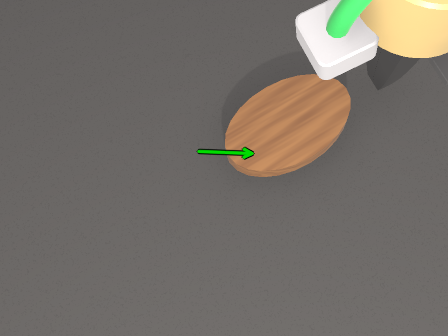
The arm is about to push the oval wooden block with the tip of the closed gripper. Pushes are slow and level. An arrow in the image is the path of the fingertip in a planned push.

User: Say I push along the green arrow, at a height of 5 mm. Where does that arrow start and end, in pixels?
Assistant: From (198, 151) to (252, 153)

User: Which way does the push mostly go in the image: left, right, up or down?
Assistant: right

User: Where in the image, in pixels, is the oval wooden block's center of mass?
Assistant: (288, 124)

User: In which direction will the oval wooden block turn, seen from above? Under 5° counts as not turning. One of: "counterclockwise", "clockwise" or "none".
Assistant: counterclockwise
